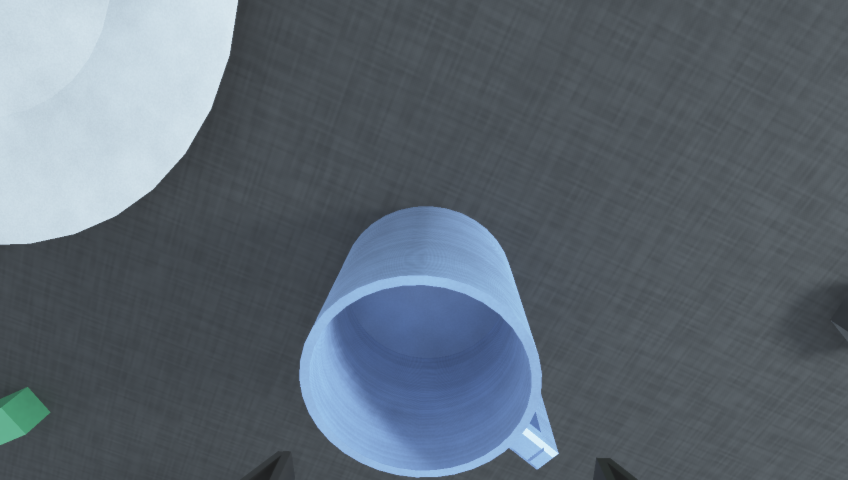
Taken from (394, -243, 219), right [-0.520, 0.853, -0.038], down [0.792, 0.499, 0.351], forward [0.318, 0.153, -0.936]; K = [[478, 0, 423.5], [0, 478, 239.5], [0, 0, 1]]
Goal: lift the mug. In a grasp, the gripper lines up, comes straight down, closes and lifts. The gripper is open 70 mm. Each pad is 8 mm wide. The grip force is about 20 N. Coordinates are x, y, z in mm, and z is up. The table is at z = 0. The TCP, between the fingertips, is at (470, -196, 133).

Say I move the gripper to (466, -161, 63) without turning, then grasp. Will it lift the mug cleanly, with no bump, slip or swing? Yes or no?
Yes

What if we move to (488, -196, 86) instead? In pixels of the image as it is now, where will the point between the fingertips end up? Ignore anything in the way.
(413, 391)

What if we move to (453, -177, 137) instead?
(557, 470)
